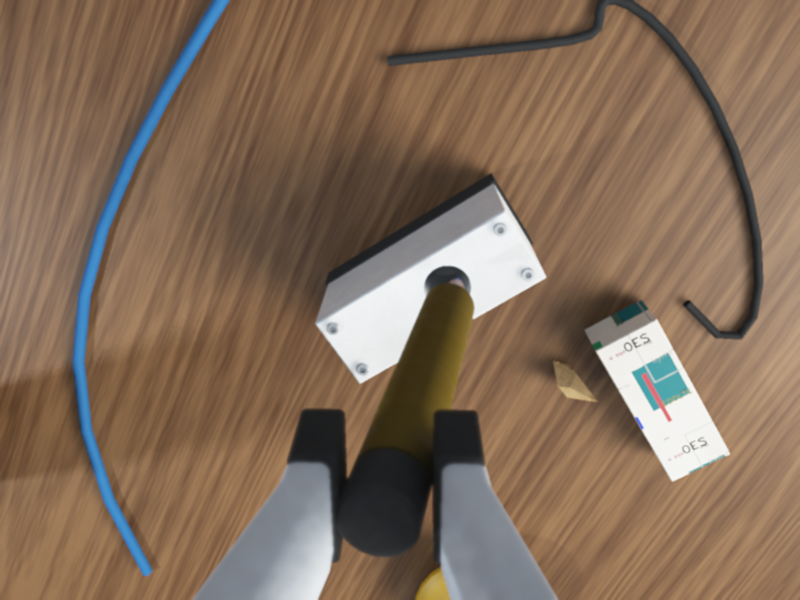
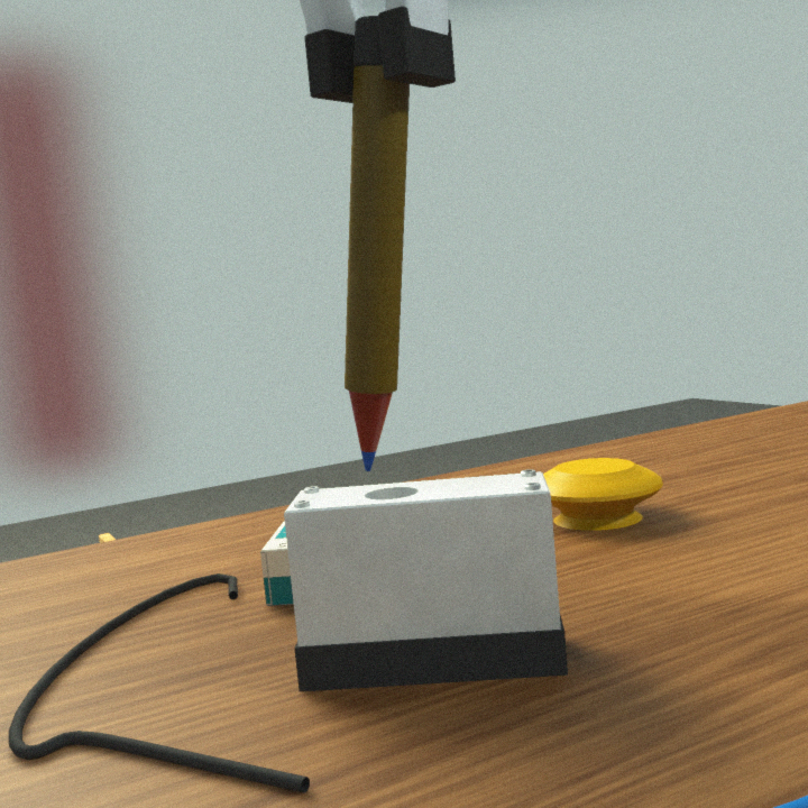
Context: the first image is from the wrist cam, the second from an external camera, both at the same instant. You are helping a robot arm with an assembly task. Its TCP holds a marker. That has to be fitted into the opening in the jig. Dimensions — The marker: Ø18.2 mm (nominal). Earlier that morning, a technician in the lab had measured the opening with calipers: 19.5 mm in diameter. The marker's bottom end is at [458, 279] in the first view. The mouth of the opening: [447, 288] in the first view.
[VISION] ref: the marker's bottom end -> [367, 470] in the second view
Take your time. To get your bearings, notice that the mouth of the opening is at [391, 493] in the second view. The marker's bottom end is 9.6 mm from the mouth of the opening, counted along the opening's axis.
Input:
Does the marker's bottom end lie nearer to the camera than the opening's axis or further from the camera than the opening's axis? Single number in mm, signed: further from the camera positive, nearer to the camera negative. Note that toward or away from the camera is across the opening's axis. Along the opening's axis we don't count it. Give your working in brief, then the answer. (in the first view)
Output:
The first view: leading end at [458, 279], opening at [447, 288]
The second view: leading end at [367, 470], opening at [391, 493]
Let g be the gap along the axis, d the offset away from the first view's camera, and s the offset to the right in the first view
s ≈ 4.7 mm
In the first view it looks -3.0 mm out along the axis: 0.35 g + 0.94 d - 0.02 s = -3.0
In the second view it looks 8.6 mm out along the axis: 0.98 g + 0.18 d + 0.11 s = 8.6
Solving: g = 9.5 mm, d = -6.6 mm
=> -6.6
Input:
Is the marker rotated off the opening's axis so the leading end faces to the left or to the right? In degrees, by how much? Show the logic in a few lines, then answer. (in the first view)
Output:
Leading end at [458, 279]
50 mm back along its center line: [441, 330]
If it were straight, that would be at [466, 331]
The difference has a component of 24.6 px to the left
At about 3.07 px/mm, that's 24.6 / 3.07 = 8.0 mm
Its tail end leans asin(8.0 / 50) = 9° that way, so its leading end points to the right
=> Right, 9 degrees
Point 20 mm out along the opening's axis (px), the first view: [449, 306]
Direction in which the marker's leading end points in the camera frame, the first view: [0.18, -0.35, 0.92]
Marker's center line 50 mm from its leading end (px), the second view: [372, 328]
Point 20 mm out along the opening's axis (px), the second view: [386, 437]
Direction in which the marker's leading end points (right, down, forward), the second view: [-0.04, 0.98, 0.21]
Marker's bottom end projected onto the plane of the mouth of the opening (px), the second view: [370, 497]
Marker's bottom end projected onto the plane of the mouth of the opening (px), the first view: [457, 271]
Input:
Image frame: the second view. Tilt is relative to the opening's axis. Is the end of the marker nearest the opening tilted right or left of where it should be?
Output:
left
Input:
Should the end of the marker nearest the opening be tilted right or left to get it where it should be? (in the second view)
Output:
right
